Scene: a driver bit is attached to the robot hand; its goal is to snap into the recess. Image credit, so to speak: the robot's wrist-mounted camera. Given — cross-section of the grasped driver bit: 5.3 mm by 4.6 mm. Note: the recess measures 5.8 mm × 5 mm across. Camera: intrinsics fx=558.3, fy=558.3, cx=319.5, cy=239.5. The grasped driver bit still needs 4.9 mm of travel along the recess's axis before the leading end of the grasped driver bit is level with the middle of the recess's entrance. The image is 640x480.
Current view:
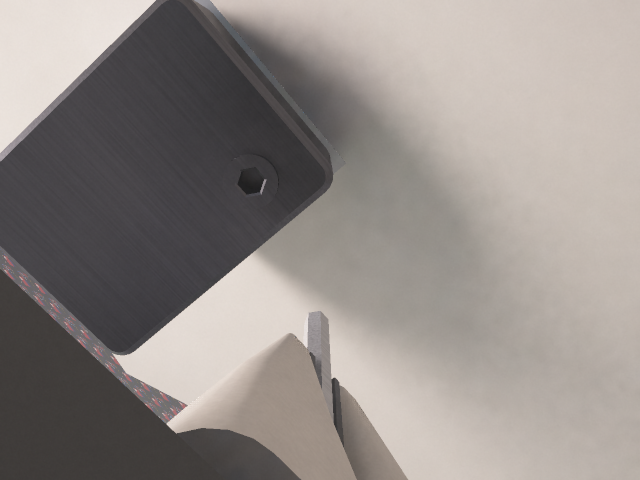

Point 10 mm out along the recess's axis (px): (244, 191)
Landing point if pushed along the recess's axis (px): (316, 311)
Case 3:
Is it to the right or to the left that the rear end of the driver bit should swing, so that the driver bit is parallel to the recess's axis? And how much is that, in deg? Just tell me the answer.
0°
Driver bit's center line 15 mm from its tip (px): (316, 353)
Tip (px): (316, 320)
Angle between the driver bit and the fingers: 0°
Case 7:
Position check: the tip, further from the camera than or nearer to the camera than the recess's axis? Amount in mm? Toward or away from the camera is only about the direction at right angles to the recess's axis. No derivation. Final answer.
26.4 mm further
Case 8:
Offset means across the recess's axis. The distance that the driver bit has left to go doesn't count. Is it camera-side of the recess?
No.
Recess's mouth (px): (250, 182)
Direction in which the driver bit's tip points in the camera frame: [-0.01, -0.28, 0.96]
